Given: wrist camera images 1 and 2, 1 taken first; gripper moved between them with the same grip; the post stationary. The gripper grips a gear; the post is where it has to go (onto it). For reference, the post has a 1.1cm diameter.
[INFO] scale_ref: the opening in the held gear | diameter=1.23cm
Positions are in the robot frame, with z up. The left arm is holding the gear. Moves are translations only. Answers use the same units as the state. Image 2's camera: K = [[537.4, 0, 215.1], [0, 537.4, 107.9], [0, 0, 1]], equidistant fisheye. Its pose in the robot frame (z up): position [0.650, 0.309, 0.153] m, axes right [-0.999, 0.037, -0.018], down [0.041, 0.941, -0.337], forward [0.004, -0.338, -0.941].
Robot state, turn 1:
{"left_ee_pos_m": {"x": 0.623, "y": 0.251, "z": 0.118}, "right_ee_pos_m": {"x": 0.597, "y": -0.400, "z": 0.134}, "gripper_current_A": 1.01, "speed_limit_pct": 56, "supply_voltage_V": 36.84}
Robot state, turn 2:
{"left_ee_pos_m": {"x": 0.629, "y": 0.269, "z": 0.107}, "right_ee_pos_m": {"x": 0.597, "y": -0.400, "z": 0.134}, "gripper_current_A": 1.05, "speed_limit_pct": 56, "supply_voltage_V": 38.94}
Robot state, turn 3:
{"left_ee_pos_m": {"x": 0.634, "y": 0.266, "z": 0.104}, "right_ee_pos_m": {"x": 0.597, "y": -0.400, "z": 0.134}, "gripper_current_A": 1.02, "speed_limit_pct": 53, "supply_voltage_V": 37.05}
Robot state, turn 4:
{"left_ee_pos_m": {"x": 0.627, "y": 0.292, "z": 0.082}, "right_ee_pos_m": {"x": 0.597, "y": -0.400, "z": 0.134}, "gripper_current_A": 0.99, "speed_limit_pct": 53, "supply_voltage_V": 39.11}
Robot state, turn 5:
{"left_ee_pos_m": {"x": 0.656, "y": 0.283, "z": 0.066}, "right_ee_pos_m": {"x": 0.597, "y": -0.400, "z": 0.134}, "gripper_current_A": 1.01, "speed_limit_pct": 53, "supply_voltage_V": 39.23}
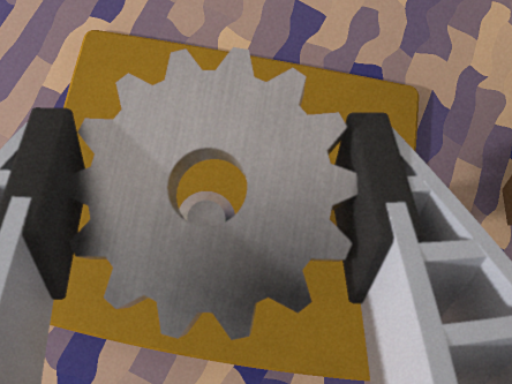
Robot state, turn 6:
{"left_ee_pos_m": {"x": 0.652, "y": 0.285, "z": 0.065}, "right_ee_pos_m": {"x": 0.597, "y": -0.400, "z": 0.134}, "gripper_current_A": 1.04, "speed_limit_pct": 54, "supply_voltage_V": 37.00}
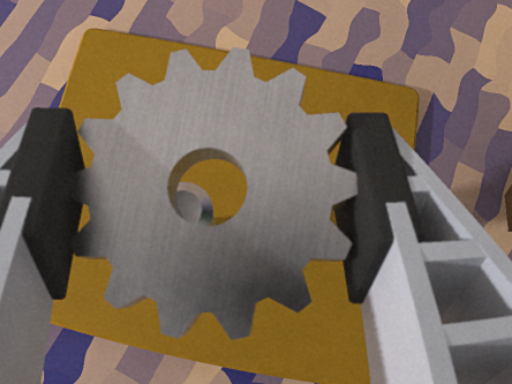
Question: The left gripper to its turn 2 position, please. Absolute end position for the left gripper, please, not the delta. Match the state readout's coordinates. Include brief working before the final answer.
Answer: Now at {"x": 0.652, "y": 0.285, "z": 0.065}
Move by {"x": -0.023, "y": -0.016, "z": 0.042}
x: 0.652 - 0.023 = 0.629
y: 0.285 - 0.016 = 0.269
z: 0.065 + 0.042 = 0.107
So: {"x": 0.629, "y": 0.269, "z": 0.107}

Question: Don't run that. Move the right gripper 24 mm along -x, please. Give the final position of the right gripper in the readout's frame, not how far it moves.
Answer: {"x": 0.573, "y": -0.400, "z": 0.134}
